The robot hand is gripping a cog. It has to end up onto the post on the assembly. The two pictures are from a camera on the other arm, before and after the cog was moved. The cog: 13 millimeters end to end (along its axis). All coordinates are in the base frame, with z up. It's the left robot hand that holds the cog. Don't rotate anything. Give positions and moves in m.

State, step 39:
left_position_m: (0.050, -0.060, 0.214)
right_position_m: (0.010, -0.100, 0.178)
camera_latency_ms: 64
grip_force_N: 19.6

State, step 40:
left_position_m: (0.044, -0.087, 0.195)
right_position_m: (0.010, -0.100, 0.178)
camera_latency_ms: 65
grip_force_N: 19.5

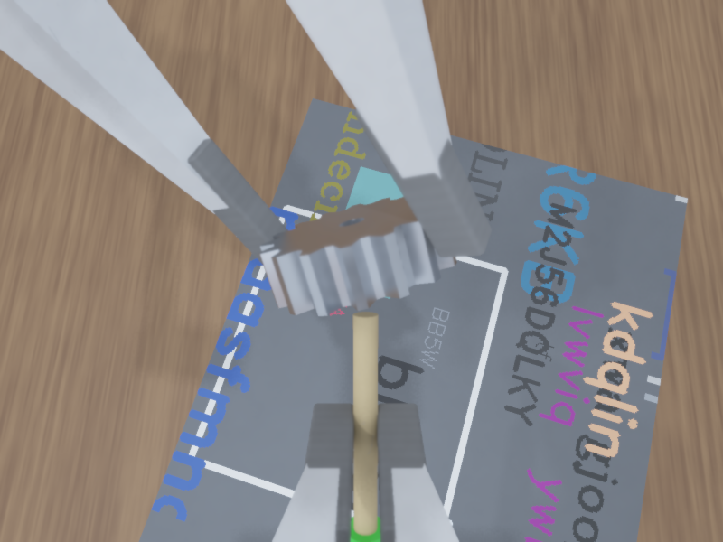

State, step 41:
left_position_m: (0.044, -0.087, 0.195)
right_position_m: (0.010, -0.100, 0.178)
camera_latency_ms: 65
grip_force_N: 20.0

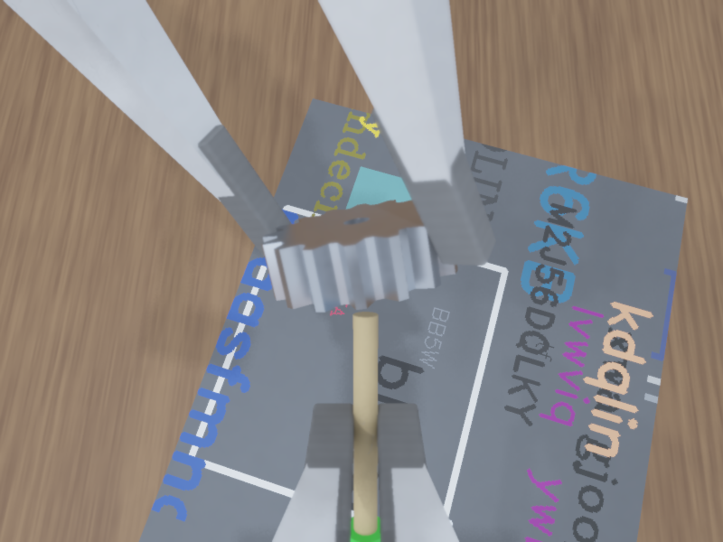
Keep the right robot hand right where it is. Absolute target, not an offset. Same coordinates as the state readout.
(0.010, -0.100, 0.178)
